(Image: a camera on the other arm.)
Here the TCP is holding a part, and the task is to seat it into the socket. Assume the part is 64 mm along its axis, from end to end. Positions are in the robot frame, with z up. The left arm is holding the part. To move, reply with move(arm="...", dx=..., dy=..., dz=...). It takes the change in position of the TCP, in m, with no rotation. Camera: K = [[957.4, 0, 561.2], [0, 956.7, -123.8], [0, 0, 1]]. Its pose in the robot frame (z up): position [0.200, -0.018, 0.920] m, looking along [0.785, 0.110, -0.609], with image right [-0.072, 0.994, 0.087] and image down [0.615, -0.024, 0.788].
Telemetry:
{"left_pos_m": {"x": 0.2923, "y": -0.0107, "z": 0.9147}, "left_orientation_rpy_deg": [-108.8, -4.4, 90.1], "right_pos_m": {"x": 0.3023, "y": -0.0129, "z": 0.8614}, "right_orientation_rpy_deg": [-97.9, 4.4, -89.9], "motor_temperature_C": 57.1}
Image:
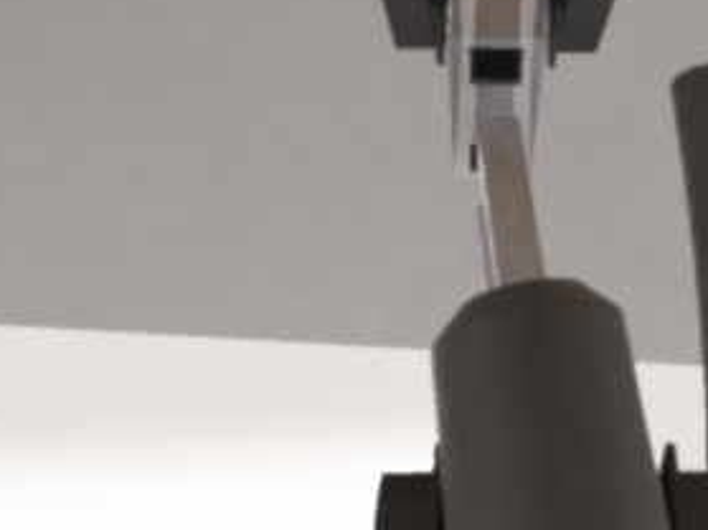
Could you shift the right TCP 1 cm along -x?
move(arm="right", dx=-0.0100, dy=0.0000, dz=0.0000)
